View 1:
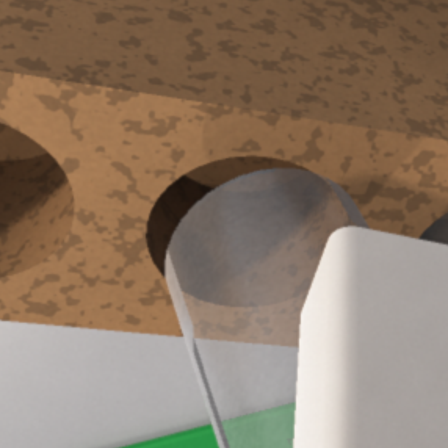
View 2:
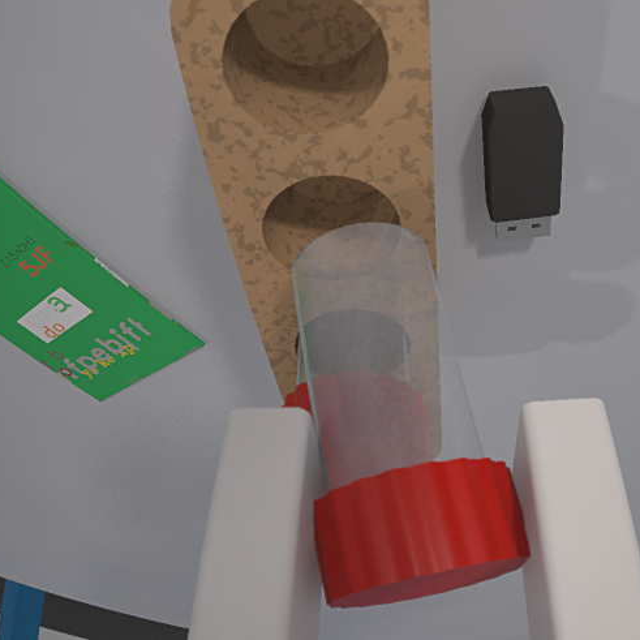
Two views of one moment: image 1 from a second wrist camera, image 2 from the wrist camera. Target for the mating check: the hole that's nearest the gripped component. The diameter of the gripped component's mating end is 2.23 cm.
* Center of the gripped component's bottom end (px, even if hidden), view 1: (264, 249)
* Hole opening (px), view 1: (249, 236)
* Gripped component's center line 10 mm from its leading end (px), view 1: (290, 305)
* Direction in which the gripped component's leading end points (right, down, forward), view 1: [-0.37, -0.53, 0.76]
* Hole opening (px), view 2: (331, 231)
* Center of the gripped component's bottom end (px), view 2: (359, 261)
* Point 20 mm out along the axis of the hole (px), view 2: (329, 320)
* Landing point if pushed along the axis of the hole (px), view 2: (358, 231)
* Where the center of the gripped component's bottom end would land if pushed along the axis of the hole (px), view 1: (262, 207)

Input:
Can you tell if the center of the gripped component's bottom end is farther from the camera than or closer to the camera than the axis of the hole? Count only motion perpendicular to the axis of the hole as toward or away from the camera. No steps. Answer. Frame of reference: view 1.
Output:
Closer

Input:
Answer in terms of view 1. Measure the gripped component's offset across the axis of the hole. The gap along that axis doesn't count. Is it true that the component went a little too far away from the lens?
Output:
No

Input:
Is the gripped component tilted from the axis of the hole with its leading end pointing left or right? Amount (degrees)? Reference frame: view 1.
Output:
Left, 13°

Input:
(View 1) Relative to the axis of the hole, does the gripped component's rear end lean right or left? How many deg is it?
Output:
Right, 13°

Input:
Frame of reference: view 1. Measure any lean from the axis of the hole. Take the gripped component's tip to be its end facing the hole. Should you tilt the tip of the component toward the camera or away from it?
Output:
toward

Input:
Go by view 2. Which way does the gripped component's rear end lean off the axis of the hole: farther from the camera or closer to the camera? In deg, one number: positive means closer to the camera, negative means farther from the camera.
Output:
-11

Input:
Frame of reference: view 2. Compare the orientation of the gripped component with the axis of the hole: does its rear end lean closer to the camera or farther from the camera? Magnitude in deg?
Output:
Farther, 11°

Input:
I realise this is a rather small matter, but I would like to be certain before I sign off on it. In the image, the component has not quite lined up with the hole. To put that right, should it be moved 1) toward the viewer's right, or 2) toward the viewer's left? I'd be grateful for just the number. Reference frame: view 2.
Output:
2
